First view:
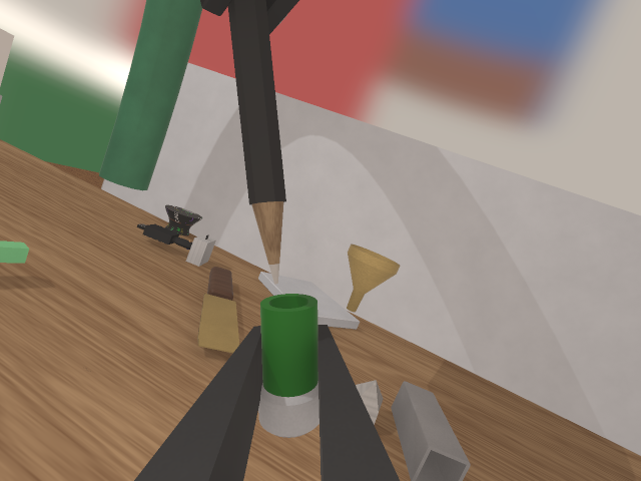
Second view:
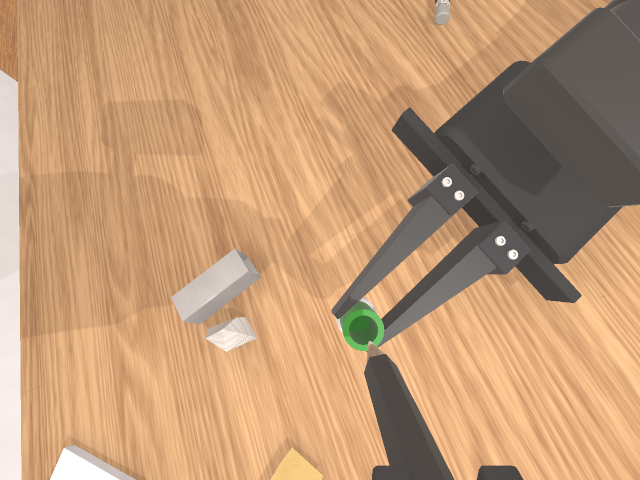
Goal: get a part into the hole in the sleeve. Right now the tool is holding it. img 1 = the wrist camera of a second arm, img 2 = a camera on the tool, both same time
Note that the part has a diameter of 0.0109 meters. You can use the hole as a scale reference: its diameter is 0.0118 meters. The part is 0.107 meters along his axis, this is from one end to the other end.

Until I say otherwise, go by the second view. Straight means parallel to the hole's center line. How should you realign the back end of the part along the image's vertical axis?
Tilt it up

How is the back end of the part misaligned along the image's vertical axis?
Tilted down

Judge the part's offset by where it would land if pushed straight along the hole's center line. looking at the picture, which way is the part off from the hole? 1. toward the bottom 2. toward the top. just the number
1

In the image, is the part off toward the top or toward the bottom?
Bottom

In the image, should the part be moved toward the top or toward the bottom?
Top

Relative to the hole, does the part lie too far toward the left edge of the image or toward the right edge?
It lies too far toward the right edge.

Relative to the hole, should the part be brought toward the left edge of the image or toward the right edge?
It should be brought toward the left edge.

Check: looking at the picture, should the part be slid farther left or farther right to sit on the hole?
Farther left
